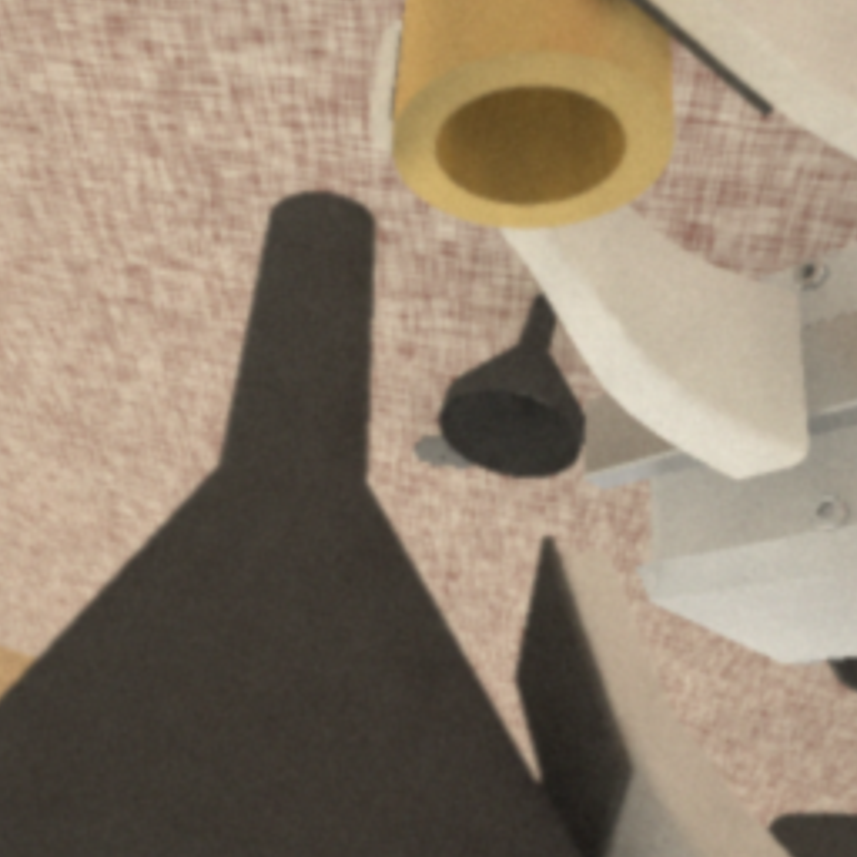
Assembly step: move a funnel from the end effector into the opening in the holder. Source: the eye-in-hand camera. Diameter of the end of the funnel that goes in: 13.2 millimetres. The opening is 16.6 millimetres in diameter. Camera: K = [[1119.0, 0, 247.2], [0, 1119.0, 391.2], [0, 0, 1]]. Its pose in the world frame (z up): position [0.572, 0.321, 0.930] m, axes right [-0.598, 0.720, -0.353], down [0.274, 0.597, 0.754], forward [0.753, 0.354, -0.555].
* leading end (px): [322, 223]
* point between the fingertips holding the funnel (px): [238, 601]
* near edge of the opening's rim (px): [542, 85]
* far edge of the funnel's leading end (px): [323, 253]
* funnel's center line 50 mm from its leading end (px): [259, 758]
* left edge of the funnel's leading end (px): [268, 220]
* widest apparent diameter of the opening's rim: 192 px
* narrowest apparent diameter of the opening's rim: 120 px
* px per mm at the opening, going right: 11.5
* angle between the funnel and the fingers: 33 degrees
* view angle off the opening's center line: 51 degrees
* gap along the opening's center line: 4 mm
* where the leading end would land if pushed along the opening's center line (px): [326, 193]
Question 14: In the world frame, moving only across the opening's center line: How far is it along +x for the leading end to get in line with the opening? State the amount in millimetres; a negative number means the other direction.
-18
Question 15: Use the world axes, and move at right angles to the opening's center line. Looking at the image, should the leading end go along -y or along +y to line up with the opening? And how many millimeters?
+y, 8 mm
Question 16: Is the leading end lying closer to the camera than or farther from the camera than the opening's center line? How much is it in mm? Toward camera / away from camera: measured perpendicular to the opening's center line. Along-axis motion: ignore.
farther, 8 mm
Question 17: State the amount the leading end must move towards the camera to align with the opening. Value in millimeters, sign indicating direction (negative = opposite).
8
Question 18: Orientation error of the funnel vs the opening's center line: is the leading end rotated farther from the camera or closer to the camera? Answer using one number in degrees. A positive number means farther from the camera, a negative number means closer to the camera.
0
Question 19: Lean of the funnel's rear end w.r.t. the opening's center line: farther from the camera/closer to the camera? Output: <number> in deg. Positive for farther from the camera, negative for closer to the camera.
0
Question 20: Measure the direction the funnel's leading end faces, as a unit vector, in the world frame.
[0.00, -0.29, -0.96]
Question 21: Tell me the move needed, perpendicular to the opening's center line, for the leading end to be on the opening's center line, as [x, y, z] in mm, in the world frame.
[-18.5, 7.6, -2.2]
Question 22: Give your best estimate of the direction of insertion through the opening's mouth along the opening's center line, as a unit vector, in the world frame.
[0.00, -0.28, -0.96]
